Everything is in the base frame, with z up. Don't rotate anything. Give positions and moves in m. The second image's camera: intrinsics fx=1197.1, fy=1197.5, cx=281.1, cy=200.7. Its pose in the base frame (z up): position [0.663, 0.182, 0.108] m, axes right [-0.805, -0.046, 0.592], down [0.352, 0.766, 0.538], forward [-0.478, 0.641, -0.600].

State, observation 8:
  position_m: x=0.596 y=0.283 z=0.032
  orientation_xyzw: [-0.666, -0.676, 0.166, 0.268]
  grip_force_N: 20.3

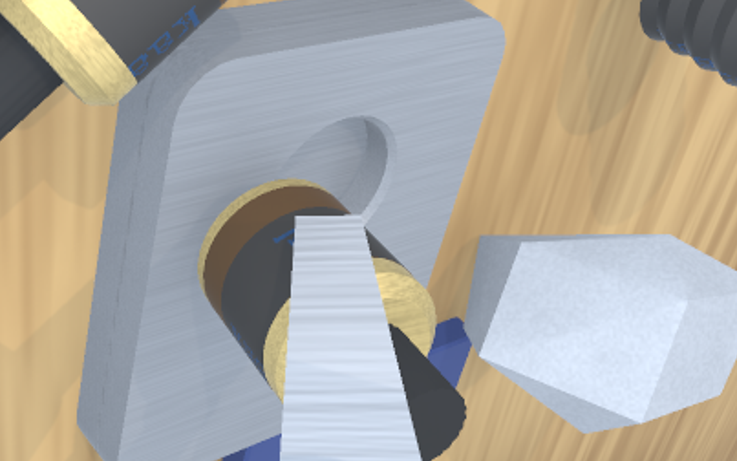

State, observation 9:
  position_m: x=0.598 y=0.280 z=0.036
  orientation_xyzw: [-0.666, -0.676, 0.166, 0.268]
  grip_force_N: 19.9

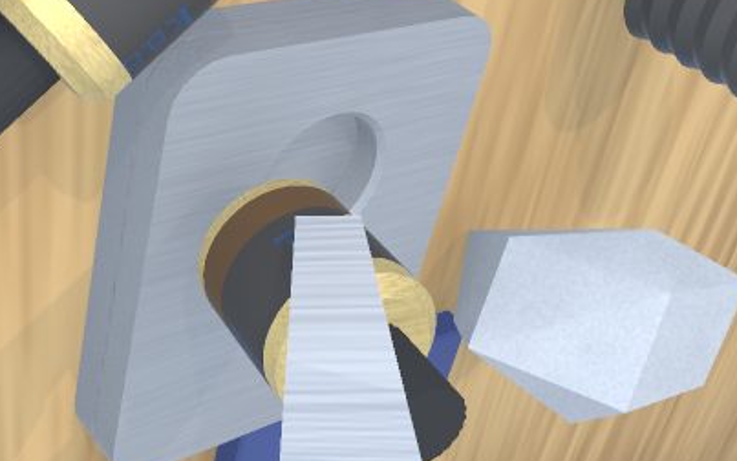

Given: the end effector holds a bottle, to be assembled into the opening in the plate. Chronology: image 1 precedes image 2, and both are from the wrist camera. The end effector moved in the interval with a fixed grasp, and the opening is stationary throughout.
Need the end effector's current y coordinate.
0.280
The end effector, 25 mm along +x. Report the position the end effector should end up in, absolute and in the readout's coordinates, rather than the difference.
x=0.623 y=0.280 z=0.036
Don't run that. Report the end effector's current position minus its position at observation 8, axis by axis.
x=0.002 y=-0.003 z=0.004
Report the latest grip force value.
19.9 N
